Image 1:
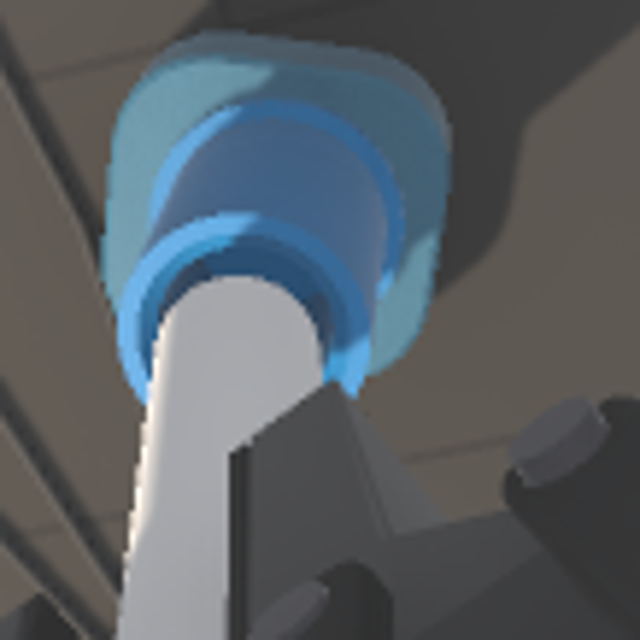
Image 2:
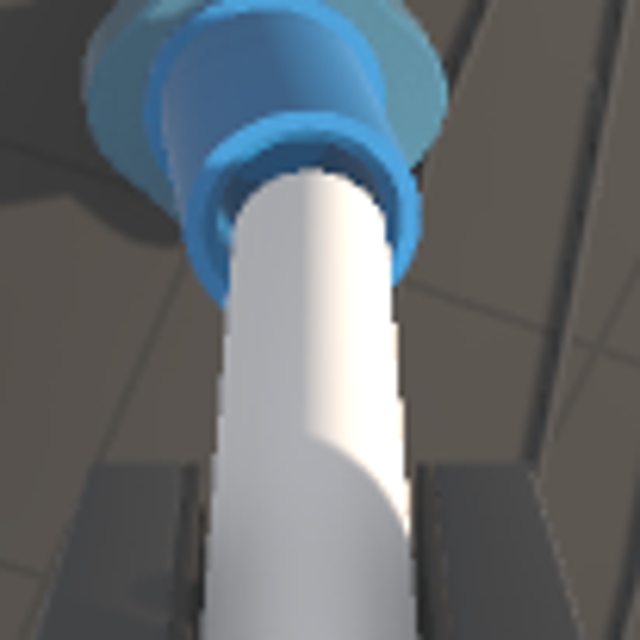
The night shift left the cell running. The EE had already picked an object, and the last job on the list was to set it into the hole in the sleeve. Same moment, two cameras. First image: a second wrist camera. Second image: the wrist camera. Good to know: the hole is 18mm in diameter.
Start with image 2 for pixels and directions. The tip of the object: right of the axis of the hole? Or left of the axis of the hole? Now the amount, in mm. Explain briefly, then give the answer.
Tip at (309, 242), hole at (302, 223)
Gap along the axis ≈ 5.4 mm
Pushed straight in, it lands at (303, 223)
Its miss has a component of 0.2 px right
Scale that way ≈ 9.34 px/mm
Offset = 0.2 / 9.34 = 0.0 mm
Answer: 0.0 mm

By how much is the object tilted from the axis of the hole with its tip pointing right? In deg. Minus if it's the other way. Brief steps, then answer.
Tip at (309, 242)
50 mm back along its center line: (309, 473)
If it were straight, that would be at (384, 470)
The difference has a component of 72.2 px left
At about 11.77 px/mm, that's 72.2 / 11.77 = 6.1 mm
Its tail end leans asin(6.1 / 50) = 7° that way, so its tip points right
Answer: 7
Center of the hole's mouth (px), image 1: (243, 337)
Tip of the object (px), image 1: (237, 356)
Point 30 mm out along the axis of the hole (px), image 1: (208, 455)
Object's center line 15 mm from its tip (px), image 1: (236, 402)
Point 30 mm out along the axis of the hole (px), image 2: (342, 342)
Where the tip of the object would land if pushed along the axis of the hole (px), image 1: (243, 337)

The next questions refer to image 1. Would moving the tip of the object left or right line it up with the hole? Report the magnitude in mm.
0.0 mm
